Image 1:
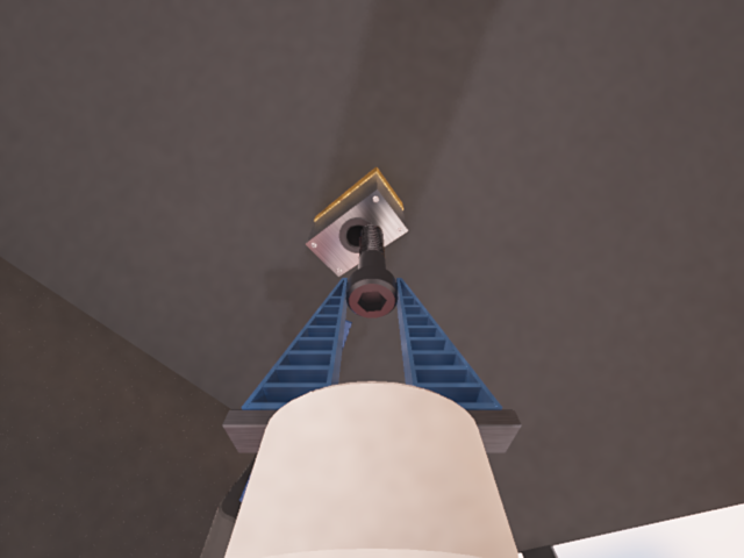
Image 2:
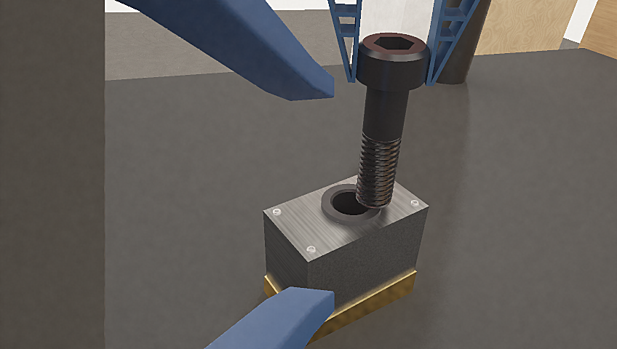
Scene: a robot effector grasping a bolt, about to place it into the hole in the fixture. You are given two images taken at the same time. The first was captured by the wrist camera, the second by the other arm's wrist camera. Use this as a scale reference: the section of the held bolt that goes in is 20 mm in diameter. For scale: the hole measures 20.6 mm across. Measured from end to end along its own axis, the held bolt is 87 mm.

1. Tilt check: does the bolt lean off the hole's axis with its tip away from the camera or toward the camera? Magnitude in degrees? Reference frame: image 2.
Away, 1°
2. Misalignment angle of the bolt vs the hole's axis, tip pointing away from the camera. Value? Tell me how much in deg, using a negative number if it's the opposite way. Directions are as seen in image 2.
1
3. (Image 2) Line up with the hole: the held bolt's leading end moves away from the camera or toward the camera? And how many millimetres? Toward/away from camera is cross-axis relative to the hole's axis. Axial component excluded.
Toward, 4 mm
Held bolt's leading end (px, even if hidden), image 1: (372, 234)
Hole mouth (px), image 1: (358, 237)
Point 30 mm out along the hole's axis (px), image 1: (356, 254)
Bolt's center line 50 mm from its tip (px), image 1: (372, 267)
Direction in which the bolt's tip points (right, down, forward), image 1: [0.00, -0.60, 0.80]
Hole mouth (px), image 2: (351, 201)
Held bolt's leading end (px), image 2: (373, 198)
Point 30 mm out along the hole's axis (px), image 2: (355, 155)
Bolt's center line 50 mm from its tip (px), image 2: (384, 117)
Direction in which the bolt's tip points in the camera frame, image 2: [-0.01, 0.80, 0.60]
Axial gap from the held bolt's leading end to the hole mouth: 1 mm
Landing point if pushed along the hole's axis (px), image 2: (373, 199)
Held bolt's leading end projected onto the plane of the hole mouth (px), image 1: (372, 233)
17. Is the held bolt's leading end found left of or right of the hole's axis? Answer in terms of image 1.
Right
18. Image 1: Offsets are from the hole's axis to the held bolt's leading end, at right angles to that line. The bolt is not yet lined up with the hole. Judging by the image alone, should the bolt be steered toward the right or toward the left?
Toward the left
